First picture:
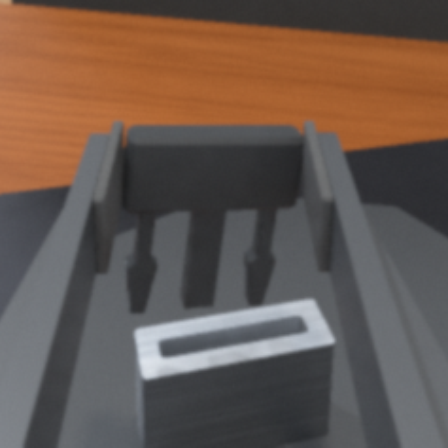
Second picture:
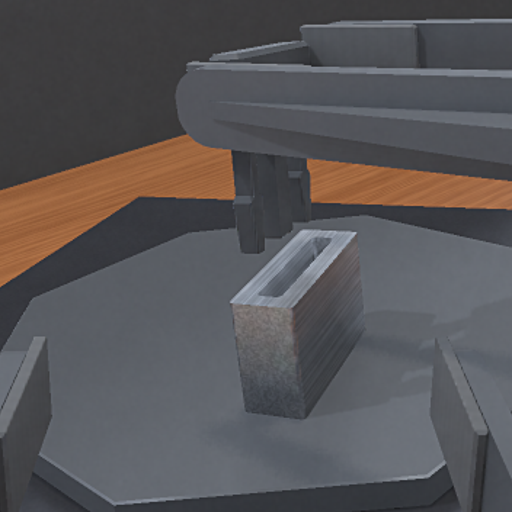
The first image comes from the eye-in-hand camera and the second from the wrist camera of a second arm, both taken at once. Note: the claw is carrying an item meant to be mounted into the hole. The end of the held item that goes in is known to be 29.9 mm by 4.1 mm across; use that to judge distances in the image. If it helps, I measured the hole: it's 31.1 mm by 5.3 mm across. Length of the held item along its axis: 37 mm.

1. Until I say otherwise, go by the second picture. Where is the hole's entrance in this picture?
(297, 265)

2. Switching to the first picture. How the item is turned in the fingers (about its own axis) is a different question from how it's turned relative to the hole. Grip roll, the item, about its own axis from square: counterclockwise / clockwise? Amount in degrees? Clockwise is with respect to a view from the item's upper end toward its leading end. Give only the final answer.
Counterclockwise, 13 degrees

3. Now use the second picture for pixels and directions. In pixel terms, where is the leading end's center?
(278, 235)

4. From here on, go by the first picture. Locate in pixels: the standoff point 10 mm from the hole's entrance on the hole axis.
(234, 295)

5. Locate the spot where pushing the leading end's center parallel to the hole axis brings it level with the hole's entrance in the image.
(196, 343)

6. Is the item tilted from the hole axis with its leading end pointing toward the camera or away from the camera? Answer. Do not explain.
Toward

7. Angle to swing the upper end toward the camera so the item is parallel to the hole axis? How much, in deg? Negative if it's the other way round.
3

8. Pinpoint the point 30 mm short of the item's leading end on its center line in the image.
(214, 167)

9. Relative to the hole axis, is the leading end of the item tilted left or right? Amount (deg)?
Left, 7 degrees

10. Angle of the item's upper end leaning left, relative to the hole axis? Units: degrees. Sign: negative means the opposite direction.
-7

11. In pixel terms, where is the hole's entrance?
(234, 336)

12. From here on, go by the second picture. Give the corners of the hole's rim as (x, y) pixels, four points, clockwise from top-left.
(312, 236), (334, 237), (280, 297), (256, 295)

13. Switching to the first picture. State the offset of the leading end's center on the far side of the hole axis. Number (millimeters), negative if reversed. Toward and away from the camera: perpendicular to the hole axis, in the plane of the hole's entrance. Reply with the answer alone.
-2

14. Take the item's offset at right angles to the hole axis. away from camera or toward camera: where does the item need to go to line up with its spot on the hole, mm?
away from camera, 2 mm

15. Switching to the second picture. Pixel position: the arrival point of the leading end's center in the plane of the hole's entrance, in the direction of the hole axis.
(283, 280)

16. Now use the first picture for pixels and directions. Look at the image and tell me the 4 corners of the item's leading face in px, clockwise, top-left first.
(127, 300), (257, 292), (263, 305), (130, 314)

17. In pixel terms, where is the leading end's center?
(196, 303)

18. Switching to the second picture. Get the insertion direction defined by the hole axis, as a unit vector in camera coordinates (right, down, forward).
[0.11, 0.95, 0.30]

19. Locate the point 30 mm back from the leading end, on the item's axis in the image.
(265, 86)

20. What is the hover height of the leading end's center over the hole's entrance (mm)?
10 mm
